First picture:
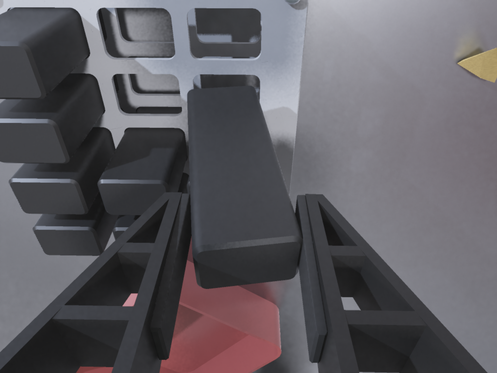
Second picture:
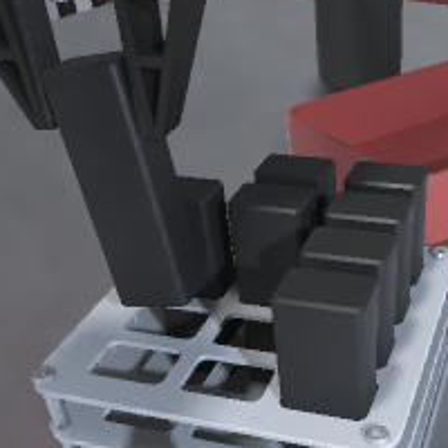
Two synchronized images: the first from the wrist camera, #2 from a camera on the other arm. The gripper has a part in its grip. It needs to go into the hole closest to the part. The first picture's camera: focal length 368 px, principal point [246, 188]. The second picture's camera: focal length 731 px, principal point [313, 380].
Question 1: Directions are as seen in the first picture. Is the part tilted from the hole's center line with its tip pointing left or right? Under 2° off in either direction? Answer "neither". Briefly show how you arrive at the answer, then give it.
Tip at [222, 106]
50 mm back along its center line: [238, 206]
If it were straight, that would be at [208, 196]
The difference has a component of 32.0 px right
At about 3.93 px/mm, that's 32.0 / 3.93 = 8.1 mm
Its back end leans asin(8.1 / 50) = 9° that way, so its tip points left
=> left
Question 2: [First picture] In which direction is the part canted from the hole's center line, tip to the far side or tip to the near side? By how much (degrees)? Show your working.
Tip at [222, 106]
50 mm back along its center line: [238, 206]
If it were straight, that would be at [208, 196]
The difference has a component of 6.9 px to the far side
At about 2.98 px/mm, that's 6.9 / 2.98 = 2.3 mm
Its back end leans asin(2.3 / 50) = 3° that way, so its tip points to the near side
=> 3° to the near side
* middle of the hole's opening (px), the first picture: [227, 96]
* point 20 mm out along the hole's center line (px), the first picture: [223, 122]
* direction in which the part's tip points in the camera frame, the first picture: [-0.13, -0.68, 0.73]
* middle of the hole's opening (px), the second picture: [167, 319]
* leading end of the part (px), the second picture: [164, 295]
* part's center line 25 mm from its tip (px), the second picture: [140, 218]
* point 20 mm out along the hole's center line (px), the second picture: [156, 264]
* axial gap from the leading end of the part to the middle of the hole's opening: 9.5 mm
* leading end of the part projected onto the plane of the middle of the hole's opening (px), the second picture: [170, 320]
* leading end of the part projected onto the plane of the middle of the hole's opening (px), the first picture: [224, 95]
